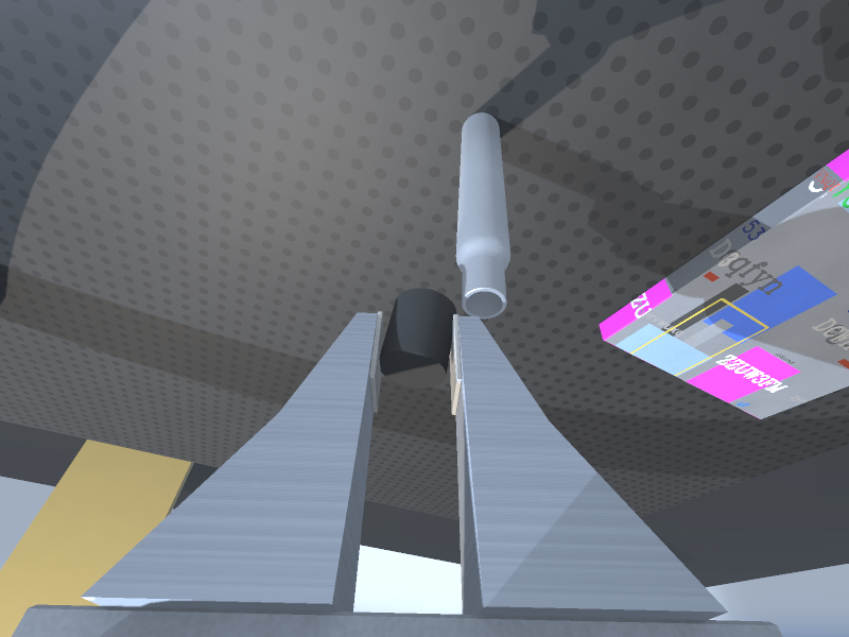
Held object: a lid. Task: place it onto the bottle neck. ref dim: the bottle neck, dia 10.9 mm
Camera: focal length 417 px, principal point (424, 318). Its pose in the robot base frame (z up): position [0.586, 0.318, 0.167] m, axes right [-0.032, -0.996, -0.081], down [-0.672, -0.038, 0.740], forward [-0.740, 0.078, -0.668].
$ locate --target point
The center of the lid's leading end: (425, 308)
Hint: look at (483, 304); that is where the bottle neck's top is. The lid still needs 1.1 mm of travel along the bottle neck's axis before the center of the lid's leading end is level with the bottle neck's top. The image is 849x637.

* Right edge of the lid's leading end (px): (456, 312)
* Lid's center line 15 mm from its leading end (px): (414, 359)
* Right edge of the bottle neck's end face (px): (506, 305)
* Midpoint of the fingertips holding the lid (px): (417, 331)
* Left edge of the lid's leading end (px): (395, 304)
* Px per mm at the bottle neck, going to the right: 4.1
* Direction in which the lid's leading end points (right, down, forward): [0.18, -0.78, 0.60]
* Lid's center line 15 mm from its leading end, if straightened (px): (420, 357)
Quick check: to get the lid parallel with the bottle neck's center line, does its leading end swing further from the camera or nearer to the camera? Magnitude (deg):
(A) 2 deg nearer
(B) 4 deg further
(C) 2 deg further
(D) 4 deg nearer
B
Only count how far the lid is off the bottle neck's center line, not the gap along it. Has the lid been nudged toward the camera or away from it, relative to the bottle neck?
Away from it
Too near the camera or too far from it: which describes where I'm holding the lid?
Too far from it.
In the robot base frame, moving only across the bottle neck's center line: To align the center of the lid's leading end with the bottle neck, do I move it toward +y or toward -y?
-y
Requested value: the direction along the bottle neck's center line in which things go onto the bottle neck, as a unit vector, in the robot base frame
[0.00, 0.00, -1.00]
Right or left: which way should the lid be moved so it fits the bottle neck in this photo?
right
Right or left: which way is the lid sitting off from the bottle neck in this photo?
left
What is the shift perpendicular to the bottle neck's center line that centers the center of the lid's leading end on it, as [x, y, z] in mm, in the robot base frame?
[1.1, -14.2, 0.0]
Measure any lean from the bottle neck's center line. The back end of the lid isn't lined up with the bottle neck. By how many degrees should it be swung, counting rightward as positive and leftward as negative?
+6°
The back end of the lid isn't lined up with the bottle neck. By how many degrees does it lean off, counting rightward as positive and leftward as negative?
-6°
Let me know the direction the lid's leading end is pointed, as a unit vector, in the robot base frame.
[0.07, -0.10, -0.99]
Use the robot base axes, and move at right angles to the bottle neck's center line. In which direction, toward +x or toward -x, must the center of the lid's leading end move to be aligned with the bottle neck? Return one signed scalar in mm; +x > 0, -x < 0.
1
